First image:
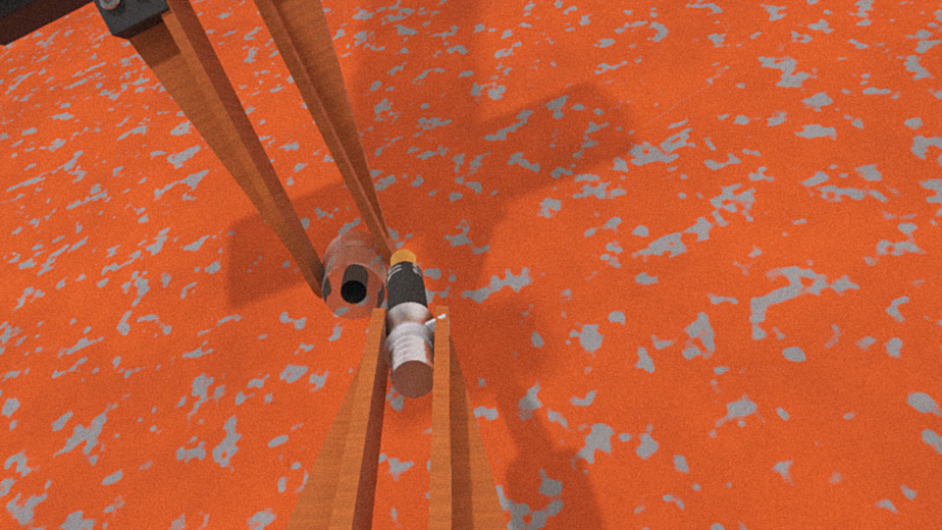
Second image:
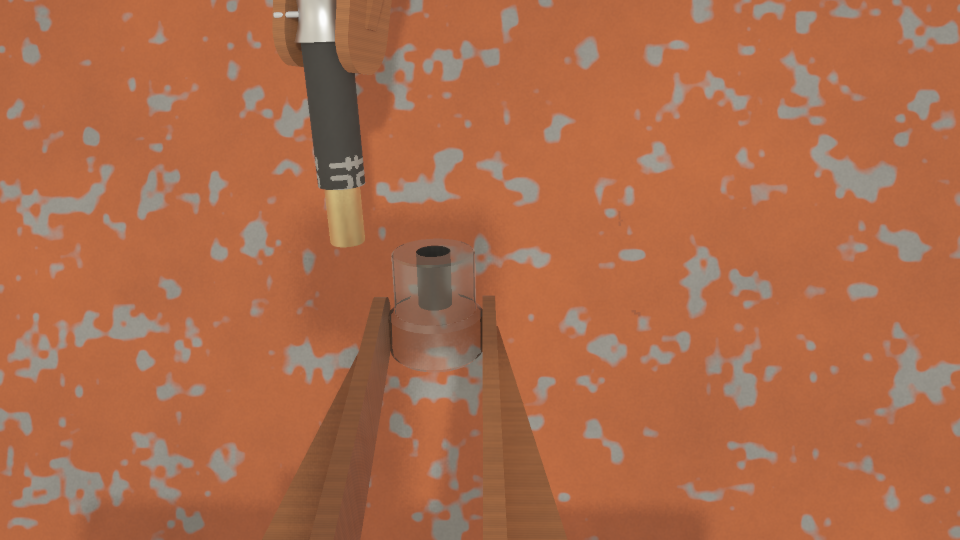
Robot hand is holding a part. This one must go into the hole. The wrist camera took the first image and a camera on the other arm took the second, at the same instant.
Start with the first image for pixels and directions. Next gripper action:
Move the part 13.1 mm left and 11.6 mm away from the camera. Then guide it straight in.
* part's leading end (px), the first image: [403, 260]
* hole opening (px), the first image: [353, 292]
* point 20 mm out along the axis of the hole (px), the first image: [348, 324]
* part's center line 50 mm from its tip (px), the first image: [411, 349]
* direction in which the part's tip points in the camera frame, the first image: [-0.12, -0.36, 0.92]
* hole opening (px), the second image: [433, 251]
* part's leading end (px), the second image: [348, 242]
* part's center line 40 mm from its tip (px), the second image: [325, 37]
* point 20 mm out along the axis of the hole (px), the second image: [429, 157]
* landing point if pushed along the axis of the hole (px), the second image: [349, 257]
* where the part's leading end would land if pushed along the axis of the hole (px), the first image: [403, 256]
